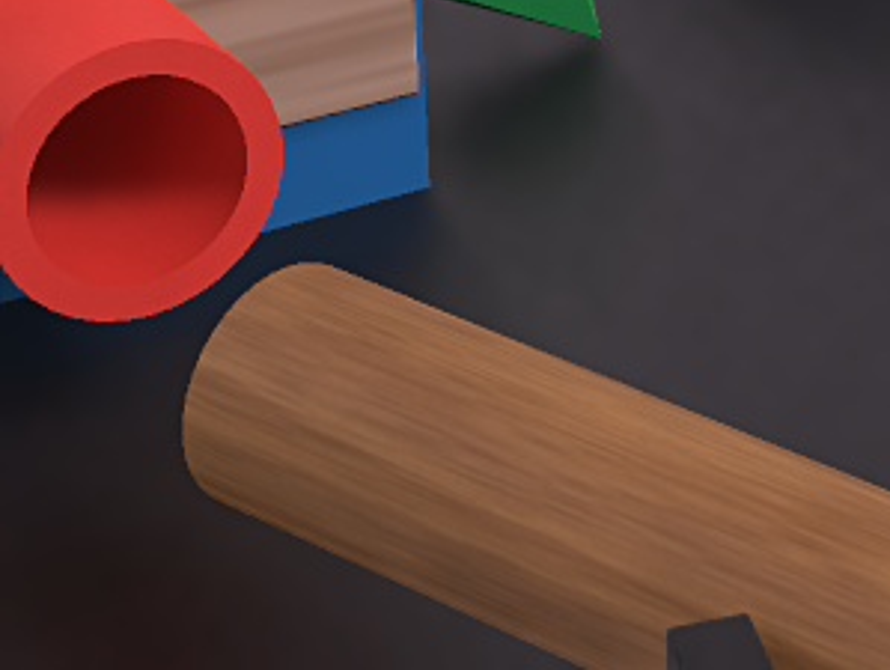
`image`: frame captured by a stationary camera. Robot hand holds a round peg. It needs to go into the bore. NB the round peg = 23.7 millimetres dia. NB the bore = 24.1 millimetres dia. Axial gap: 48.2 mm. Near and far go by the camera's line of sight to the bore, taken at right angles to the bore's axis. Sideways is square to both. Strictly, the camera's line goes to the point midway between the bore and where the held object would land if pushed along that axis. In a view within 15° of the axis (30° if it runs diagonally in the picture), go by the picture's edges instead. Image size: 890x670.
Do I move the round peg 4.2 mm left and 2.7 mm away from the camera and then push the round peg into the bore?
No. That move goes the wrong way. Swing the round peg's tail end 17 deg left and 14 deg towards the camera, pivoting on its tip. Shift the round peg 4.2 mm right and 2.7 mm away from the camera. Then guide it straight in.
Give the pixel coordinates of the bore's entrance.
(139, 181)
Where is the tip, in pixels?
(277, 383)
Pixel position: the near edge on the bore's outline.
(69, 110)
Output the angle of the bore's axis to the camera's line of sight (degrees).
32 deg
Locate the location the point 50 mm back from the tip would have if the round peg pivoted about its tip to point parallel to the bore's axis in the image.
(520, 631)
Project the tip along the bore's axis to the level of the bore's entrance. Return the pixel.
(92, 193)
